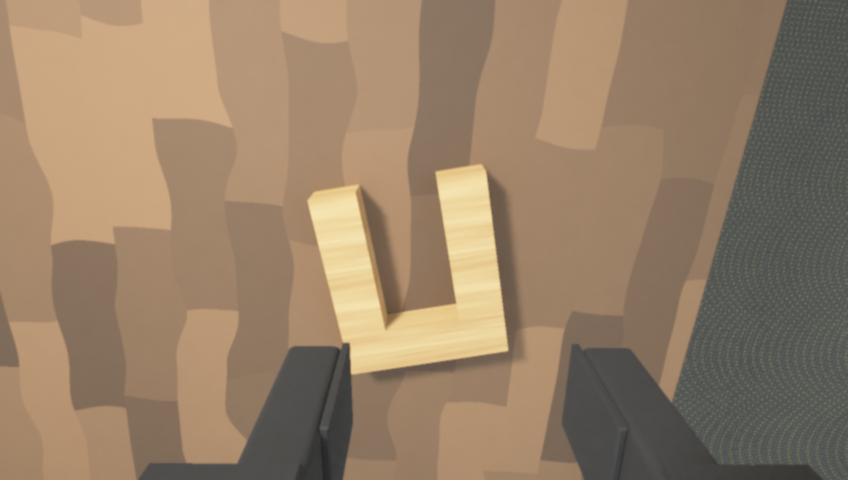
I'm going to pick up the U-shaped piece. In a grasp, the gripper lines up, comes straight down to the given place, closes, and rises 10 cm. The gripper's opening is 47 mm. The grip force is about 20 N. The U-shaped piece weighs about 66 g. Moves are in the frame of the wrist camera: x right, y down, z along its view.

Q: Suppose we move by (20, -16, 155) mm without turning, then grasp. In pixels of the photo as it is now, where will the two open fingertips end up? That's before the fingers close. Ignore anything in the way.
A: (432, 267) and (520, 268)

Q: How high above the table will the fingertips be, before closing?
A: 12 mm

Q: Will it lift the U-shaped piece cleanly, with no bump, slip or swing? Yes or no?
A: Yes
